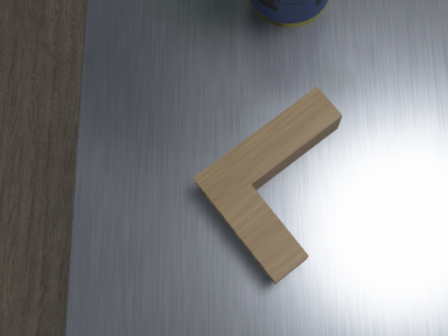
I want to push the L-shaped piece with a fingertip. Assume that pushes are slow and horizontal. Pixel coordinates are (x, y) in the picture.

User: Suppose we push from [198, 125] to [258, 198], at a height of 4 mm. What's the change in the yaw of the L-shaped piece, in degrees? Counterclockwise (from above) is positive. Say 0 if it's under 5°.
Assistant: 17
